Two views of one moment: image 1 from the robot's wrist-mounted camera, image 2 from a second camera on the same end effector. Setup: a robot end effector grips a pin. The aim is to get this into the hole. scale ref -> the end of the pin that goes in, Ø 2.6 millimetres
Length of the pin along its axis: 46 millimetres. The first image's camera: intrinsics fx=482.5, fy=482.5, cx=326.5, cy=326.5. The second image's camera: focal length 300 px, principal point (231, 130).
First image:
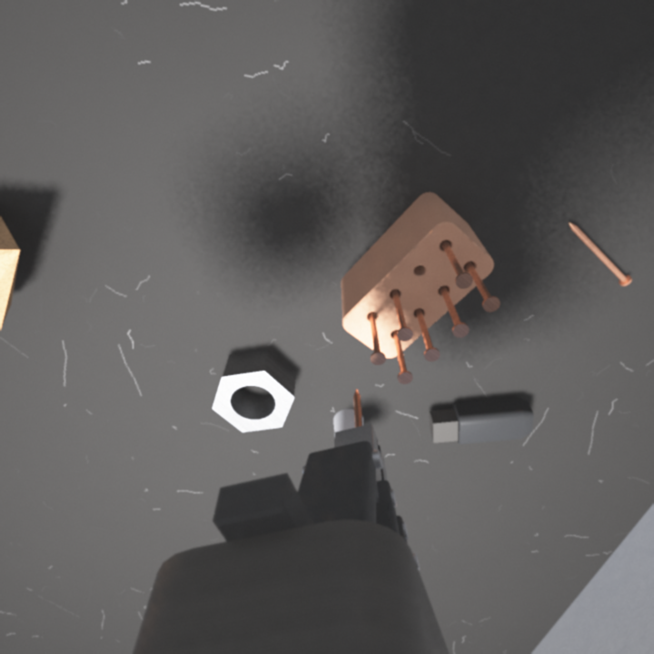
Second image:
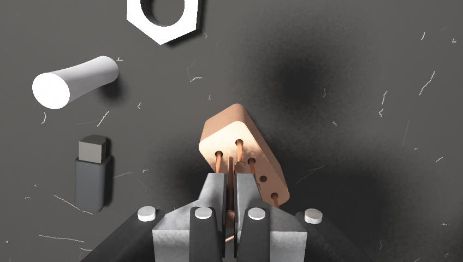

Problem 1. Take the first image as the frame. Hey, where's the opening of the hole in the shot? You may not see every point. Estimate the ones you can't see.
(419, 270)
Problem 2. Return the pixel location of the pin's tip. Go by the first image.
(356, 389)
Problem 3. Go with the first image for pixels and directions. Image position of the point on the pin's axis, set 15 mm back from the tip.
(358, 418)
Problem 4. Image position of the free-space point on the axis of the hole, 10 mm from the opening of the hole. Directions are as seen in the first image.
(424, 282)
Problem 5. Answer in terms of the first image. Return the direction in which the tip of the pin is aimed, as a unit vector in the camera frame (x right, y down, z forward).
[0.02, -0.54, 0.84]
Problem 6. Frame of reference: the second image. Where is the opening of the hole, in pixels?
(263, 179)
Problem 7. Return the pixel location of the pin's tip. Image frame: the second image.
(231, 156)
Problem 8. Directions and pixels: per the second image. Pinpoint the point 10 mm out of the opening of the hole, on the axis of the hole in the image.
(264, 187)
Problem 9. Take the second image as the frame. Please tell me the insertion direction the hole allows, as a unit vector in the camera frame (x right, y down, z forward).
[0.01, -0.35, 0.94]
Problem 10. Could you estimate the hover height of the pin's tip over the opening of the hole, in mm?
39.0 mm
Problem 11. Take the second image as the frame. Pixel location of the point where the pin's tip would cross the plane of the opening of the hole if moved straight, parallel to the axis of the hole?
(231, 126)
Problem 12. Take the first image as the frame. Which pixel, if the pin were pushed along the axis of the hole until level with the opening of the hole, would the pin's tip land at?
(352, 331)
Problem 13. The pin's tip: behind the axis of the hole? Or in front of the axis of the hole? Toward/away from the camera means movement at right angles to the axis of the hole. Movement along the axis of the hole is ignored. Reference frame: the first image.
behind
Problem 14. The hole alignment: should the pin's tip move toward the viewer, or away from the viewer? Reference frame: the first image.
toward
